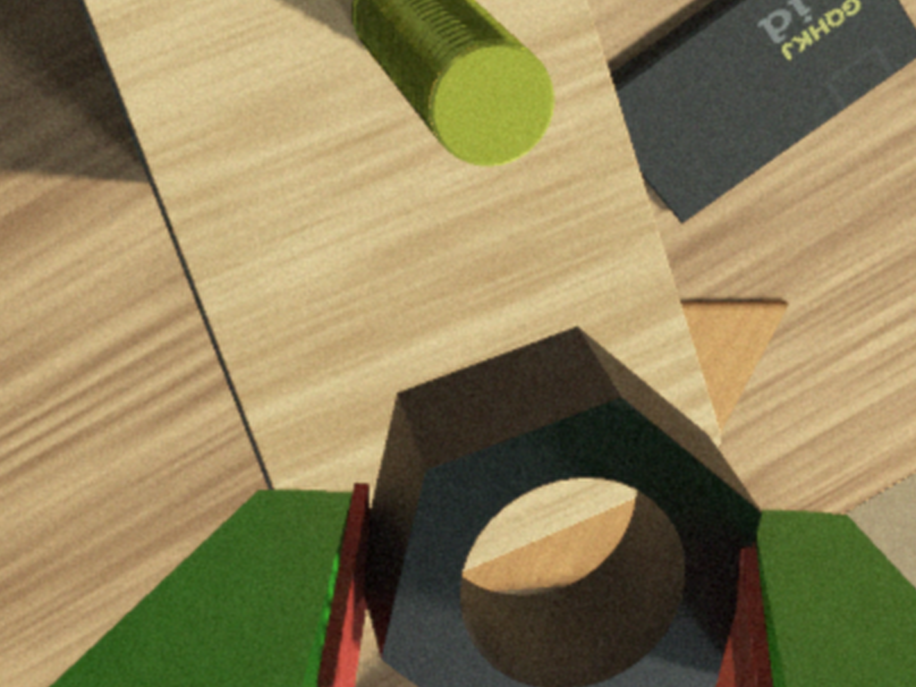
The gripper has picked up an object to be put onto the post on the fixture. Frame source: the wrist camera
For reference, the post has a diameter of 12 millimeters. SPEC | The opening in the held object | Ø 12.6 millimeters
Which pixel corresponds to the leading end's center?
[533, 498]
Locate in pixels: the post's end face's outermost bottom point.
[493, 167]
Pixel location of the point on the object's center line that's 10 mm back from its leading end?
[573, 583]
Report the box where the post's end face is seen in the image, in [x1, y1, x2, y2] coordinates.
[430, 43, 555, 167]
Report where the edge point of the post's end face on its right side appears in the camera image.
[555, 101]
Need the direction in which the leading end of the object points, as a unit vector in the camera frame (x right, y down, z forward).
[-0.19, -0.22, 0.96]
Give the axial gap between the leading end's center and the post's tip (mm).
61.7 mm
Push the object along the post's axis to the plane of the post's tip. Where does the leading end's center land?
[343, 177]
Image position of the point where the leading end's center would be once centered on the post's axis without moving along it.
[752, 386]
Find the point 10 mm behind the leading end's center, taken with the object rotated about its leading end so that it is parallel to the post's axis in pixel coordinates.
[582, 582]
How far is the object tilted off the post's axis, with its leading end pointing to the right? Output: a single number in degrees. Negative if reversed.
+3.2
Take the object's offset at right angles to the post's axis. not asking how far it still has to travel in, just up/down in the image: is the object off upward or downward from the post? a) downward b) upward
a
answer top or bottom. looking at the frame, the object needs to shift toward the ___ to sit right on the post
top
